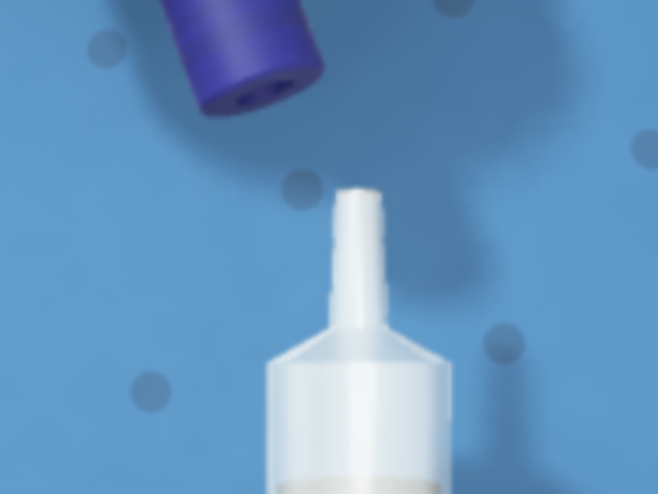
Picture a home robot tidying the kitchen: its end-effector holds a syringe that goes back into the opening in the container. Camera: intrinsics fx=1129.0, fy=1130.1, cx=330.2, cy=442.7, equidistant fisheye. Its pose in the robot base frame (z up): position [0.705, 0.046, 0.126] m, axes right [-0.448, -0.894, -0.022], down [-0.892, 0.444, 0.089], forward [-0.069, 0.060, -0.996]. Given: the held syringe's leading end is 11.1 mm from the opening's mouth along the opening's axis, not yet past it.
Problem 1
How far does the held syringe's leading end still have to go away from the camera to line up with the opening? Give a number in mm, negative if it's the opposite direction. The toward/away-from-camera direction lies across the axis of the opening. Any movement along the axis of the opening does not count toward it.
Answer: -1.0
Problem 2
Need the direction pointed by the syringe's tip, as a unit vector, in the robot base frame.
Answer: [0.90, -0.45, -0.02]
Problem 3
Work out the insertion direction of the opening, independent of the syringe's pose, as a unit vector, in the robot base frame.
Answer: [0.99, -0.12, 0.00]
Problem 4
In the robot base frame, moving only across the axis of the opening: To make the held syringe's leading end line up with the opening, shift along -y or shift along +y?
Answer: +y
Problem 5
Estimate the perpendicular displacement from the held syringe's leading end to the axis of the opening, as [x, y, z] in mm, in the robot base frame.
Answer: [0.6, 4.7, 0.9]
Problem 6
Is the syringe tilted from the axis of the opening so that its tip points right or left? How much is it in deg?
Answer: 20° right
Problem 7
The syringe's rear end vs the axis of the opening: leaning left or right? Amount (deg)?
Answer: 20° left
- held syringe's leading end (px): (358, 193)
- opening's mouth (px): (263, 93)
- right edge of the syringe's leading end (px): (381, 193)
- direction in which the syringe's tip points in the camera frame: [0.00, -1.00, -0.07]
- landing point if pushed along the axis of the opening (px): (315, 77)
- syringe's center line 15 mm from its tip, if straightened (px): (417, 354)
